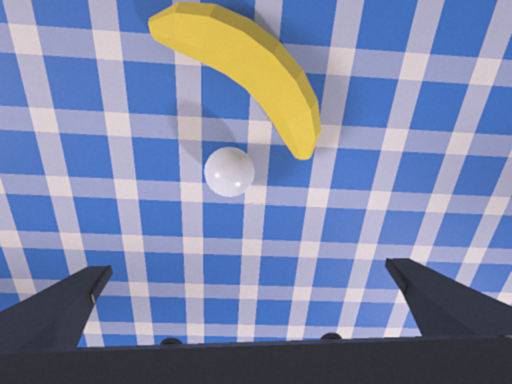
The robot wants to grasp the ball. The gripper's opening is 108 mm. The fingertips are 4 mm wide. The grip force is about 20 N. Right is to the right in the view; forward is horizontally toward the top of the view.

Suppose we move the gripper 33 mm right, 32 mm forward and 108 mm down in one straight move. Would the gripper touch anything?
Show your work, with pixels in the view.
Path of the gripper's tip: (250, 265) to (295, 124)
Height above the table: 119 mm to 10 mm
Nothing is in the way.
Answer: No
